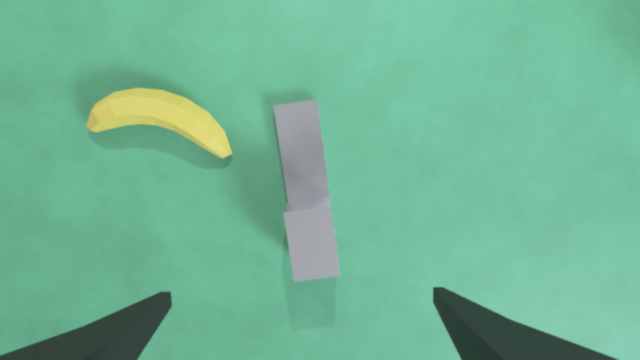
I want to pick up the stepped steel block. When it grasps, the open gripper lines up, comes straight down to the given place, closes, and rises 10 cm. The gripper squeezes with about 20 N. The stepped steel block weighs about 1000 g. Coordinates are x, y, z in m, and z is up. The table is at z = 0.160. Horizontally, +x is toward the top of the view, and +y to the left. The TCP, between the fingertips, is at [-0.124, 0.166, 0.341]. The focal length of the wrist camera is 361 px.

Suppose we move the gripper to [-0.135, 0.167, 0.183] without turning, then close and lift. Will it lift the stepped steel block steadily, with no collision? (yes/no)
yes

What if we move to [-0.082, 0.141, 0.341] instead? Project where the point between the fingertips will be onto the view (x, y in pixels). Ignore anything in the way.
[362, 196]

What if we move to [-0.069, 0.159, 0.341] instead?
[318, 164]

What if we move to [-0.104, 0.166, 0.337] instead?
[301, 247]

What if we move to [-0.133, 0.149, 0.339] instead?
[342, 312]

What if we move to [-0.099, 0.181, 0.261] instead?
[285, 195]

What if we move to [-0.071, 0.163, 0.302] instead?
[312, 159]

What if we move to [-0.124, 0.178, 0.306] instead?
[282, 262]
